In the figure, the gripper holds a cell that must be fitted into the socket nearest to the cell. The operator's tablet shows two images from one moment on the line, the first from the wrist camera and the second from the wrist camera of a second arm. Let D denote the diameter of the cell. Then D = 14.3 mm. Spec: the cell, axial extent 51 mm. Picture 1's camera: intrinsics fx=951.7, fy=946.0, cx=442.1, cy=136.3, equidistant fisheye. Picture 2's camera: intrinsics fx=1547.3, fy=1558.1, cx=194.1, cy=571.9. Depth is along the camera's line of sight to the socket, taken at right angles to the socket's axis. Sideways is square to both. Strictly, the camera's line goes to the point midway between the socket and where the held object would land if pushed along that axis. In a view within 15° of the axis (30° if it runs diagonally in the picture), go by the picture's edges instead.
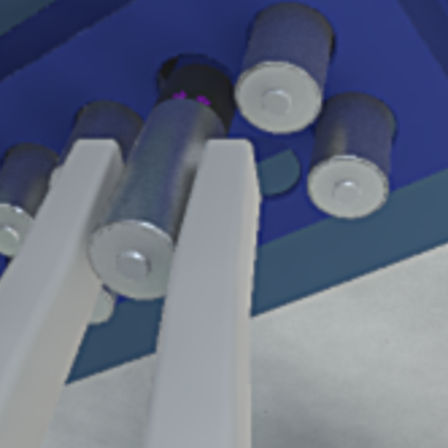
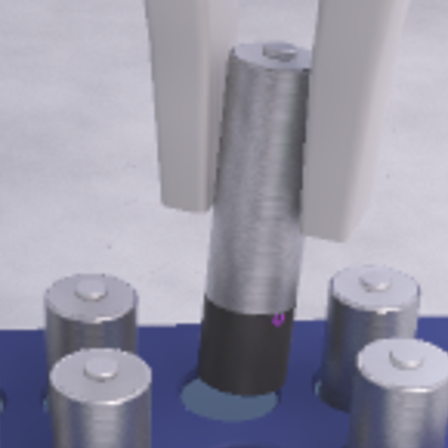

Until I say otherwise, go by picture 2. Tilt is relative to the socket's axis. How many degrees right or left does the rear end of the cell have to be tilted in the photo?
3° left.
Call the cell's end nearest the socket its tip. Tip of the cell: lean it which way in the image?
Right
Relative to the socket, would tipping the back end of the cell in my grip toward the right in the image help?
No
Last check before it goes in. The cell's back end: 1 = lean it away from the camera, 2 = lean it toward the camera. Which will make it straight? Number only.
2
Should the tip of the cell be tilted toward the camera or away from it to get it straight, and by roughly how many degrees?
Away from the camera, 6°
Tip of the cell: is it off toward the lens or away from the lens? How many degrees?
Toward the lens, 6°
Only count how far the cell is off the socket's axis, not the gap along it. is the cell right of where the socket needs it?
yes
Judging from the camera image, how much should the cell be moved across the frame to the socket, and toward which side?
1.7 mm toward the left
